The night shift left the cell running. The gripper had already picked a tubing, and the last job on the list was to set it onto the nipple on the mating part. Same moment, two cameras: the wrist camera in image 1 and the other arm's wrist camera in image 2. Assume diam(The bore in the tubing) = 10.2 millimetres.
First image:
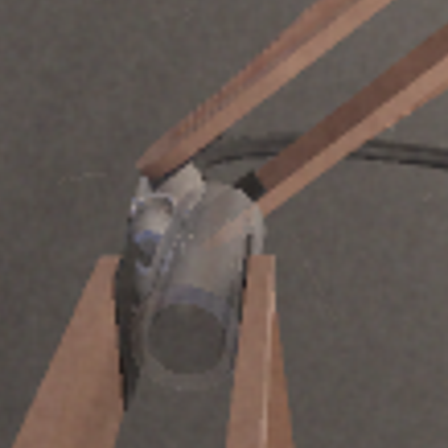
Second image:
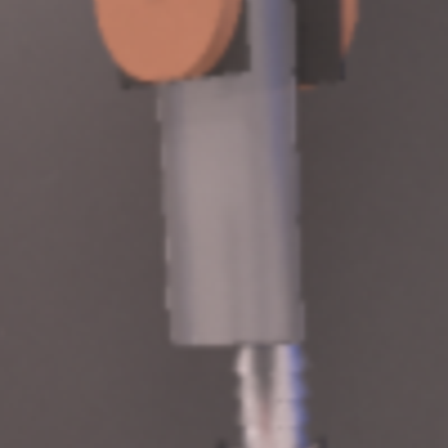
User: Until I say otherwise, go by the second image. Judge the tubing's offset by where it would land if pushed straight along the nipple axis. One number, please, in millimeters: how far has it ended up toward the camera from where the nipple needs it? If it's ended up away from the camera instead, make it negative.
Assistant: +11.2 mm
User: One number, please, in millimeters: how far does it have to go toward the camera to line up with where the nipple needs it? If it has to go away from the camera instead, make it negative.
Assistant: -11.2 mm
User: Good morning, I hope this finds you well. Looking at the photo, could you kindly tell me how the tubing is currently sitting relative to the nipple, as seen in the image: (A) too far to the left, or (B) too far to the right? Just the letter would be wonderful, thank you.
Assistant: A
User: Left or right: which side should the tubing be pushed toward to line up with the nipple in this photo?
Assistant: right
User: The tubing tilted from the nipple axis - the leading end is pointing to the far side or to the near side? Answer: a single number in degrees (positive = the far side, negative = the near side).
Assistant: -2
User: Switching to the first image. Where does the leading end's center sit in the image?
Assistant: (217, 228)
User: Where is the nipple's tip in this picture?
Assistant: (149, 253)
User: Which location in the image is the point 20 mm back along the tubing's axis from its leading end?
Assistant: (202, 279)
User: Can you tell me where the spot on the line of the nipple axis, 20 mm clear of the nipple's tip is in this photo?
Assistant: (132, 304)
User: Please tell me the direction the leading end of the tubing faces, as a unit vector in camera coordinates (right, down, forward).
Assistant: [0.10, -0.44, 0.89]
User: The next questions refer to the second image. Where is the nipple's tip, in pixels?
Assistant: (269, 344)
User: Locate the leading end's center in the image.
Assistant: (236, 343)
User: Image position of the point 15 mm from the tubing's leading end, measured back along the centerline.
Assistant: (231, 207)
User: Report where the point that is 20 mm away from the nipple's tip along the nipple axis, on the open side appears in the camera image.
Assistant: (262, 174)
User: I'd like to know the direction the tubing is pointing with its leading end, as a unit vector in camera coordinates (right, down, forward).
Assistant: [0.03, 0.98, 0.18]
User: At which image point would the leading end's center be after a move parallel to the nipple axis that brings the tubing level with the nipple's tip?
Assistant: (237, 352)
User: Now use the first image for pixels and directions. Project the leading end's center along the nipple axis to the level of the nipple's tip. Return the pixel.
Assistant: (217, 226)
